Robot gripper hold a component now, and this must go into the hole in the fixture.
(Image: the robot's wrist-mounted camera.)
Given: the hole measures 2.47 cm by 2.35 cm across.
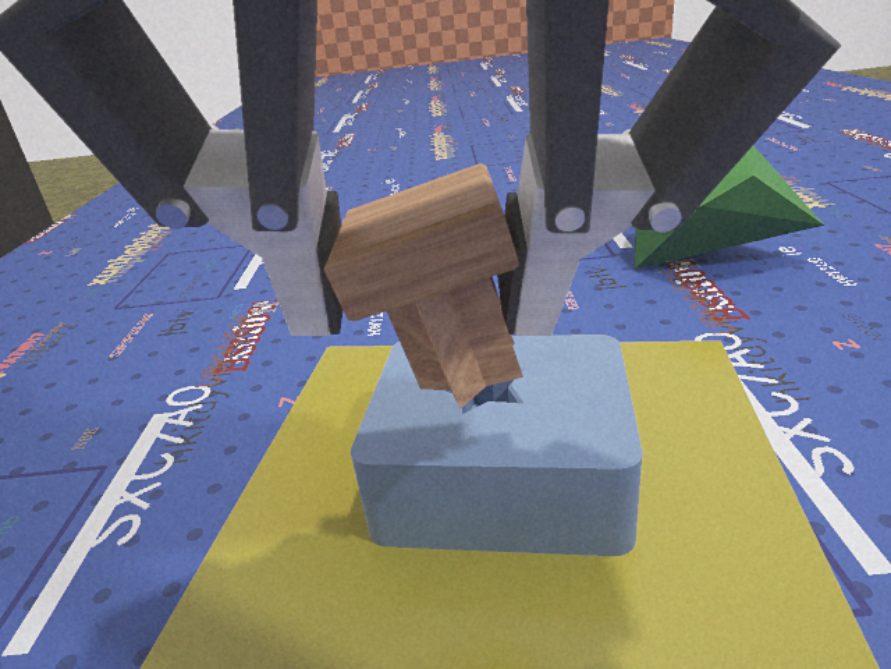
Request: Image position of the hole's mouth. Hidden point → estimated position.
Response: (481, 384)
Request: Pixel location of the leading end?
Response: (474, 372)
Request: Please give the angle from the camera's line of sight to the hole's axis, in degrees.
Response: 56°
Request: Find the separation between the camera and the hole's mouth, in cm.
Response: 17.1 cm
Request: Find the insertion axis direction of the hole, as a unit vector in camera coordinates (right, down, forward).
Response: [0.10, 0.87, 0.49]
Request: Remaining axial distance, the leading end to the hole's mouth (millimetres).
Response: 26.0 mm
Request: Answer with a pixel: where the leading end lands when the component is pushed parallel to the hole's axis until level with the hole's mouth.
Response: (483, 467)
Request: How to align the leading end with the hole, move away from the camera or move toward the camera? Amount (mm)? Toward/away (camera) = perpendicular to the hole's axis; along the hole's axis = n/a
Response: Away, 33.4 mm
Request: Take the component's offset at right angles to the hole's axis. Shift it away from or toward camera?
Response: Away
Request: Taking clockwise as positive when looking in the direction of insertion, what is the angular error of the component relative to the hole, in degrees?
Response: -10°
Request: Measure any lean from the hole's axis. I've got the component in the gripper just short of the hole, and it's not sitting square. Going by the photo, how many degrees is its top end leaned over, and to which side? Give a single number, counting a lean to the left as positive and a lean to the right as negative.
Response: 13°
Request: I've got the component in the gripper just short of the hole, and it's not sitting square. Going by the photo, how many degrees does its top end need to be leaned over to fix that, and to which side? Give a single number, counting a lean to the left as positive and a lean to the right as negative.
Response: -13°
